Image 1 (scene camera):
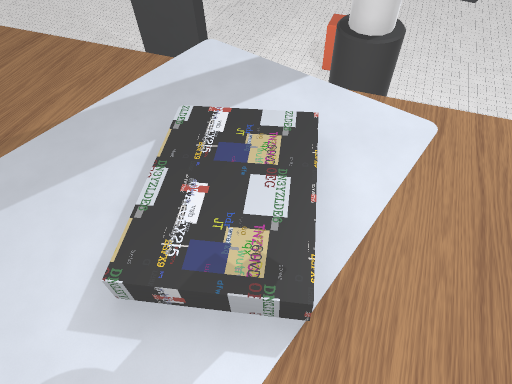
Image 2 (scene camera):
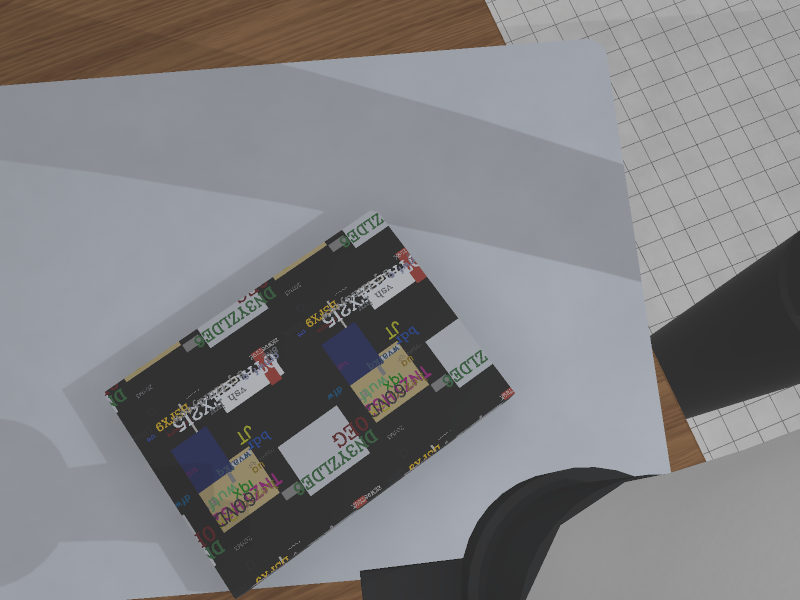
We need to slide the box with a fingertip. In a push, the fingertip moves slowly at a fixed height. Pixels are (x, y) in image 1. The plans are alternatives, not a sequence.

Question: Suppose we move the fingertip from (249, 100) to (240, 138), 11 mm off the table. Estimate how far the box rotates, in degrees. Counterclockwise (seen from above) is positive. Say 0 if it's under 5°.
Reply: 0

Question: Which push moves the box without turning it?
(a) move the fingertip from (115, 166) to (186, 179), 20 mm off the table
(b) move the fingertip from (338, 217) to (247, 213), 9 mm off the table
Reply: (a)

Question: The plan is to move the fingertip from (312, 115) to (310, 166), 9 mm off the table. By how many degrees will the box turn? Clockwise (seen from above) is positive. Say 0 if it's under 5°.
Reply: 20

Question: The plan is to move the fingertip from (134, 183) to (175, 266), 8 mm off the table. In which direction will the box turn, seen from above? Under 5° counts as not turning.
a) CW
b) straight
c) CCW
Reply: c

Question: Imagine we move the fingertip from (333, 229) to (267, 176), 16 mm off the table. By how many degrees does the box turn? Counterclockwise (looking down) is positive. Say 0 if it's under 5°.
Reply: 15

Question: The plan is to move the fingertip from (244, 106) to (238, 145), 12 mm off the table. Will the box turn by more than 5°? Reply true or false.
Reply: false
